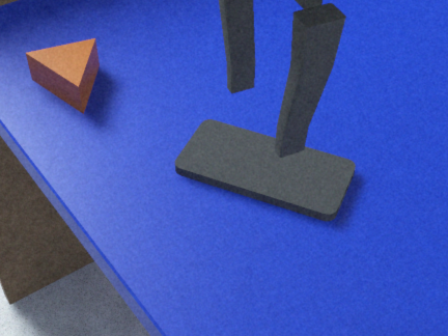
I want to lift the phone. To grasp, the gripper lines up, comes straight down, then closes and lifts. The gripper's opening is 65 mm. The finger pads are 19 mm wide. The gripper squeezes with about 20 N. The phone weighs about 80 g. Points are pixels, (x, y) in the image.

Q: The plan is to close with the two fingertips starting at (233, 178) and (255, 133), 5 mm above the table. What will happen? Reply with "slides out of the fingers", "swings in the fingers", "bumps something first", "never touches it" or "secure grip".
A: bumps something first
